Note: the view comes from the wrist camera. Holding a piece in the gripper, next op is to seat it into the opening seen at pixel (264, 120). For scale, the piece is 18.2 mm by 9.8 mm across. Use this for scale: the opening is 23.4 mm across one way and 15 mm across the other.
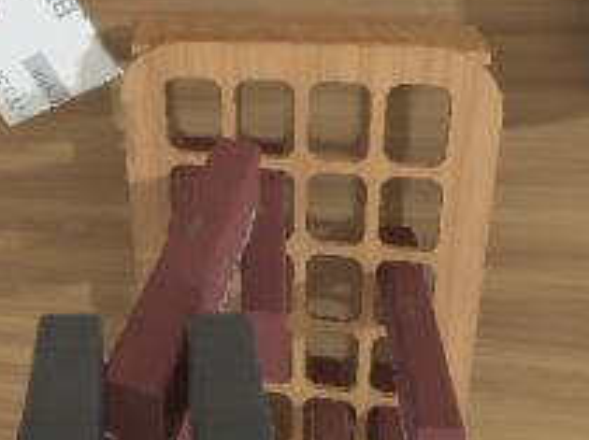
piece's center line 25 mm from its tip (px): [204, 253]
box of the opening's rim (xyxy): [234, 79, 295, 159]
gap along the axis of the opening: 27.4 mm
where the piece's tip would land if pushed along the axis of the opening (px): [242, 106]

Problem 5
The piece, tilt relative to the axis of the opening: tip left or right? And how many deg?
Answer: right, 12 degrees

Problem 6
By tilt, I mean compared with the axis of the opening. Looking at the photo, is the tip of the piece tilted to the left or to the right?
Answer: To the right.

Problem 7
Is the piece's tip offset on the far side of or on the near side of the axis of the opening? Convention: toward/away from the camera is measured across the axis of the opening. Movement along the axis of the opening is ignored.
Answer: near side

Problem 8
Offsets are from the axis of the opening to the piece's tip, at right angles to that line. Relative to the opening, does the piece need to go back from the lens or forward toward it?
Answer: Back from the lens, 3.5 mm.

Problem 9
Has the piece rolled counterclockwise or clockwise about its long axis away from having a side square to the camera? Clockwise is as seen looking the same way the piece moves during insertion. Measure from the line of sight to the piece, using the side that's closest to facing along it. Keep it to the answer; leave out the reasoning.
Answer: counterclockwise

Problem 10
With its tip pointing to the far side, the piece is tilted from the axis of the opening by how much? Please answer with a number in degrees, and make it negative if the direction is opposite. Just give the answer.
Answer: -1
